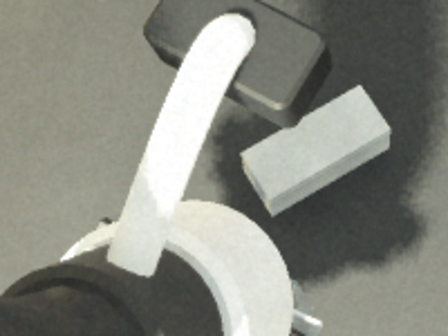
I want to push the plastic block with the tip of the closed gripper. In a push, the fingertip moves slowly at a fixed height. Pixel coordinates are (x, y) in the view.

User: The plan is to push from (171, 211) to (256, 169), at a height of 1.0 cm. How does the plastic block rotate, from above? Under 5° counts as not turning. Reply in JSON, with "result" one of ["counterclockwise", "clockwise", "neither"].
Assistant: {"result": "neither"}
